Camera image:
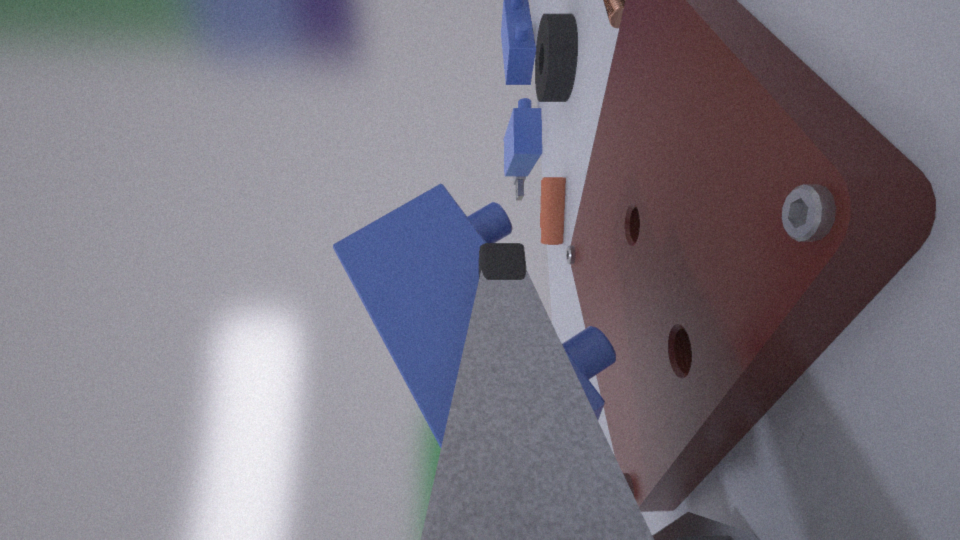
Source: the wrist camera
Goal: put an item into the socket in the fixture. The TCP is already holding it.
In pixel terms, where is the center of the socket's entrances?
(652, 280)
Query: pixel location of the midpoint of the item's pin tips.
(550, 274)
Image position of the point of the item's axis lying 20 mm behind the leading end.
(466, 326)
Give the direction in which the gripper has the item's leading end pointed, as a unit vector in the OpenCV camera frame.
[0.85, -0.51, 0.14]
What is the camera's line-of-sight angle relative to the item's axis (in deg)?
75
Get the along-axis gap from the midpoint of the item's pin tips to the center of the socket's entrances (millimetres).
22.0
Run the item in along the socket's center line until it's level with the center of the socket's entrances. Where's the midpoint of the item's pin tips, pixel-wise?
(656, 273)
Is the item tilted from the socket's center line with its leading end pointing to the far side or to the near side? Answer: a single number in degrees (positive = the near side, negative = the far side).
-6
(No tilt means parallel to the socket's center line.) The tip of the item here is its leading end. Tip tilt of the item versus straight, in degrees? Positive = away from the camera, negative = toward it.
+6°
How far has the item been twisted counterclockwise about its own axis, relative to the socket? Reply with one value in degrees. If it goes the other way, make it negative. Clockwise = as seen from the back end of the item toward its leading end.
-12
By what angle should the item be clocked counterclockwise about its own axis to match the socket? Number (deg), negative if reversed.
12
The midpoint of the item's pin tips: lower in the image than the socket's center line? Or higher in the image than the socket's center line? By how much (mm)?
1.5 mm higher
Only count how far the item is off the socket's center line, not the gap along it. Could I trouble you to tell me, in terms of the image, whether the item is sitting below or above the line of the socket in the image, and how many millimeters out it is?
Above, 1.5 mm
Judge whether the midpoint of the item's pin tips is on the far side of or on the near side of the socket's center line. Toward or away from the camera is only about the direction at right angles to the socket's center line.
Near side
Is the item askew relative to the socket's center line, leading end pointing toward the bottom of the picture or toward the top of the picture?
Up
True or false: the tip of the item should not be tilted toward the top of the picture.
True
